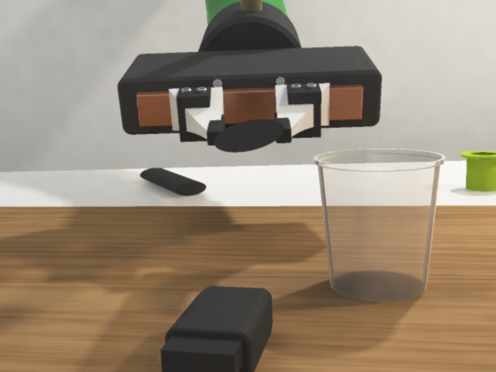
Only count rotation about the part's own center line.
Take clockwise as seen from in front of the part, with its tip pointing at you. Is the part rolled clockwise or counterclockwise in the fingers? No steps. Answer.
Counterclockwise

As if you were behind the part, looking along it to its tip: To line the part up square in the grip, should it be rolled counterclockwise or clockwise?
Counterclockwise

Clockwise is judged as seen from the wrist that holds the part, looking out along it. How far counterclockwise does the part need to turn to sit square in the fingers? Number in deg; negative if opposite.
11
